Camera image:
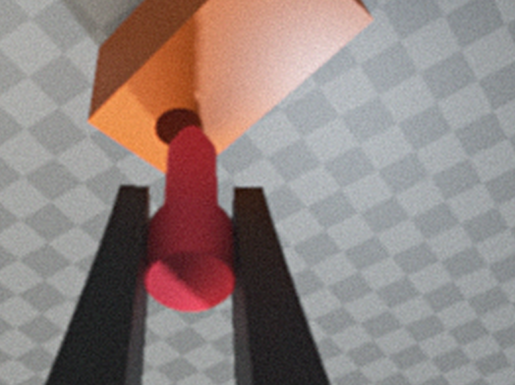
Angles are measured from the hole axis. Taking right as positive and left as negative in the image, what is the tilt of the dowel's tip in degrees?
3.0°
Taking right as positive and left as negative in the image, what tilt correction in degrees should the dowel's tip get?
-3.0°
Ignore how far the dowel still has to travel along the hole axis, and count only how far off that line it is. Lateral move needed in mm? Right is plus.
-3.0 mm
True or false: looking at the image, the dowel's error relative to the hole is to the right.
True
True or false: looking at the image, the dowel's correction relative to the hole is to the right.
False
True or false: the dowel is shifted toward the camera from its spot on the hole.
False
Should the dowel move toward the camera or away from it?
toward
